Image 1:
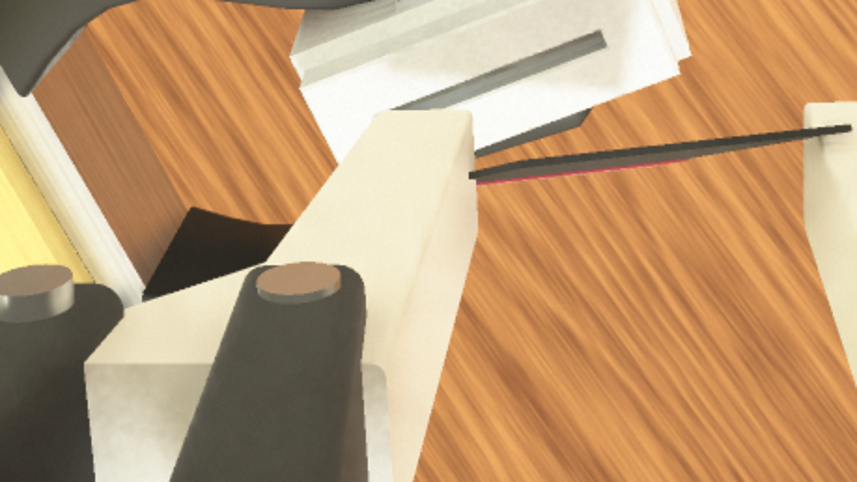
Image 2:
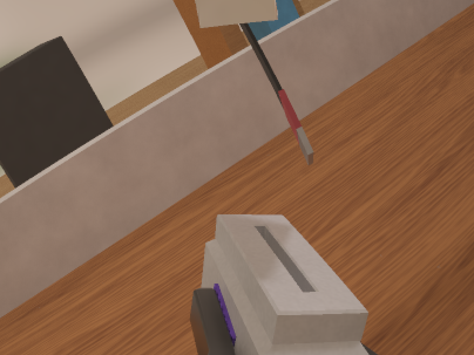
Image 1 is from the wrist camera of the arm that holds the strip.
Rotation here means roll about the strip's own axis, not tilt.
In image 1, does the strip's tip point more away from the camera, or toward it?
Away
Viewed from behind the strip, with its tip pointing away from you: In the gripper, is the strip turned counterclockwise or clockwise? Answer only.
Counterclockwise
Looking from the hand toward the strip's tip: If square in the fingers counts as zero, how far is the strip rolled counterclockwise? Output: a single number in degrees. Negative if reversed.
6
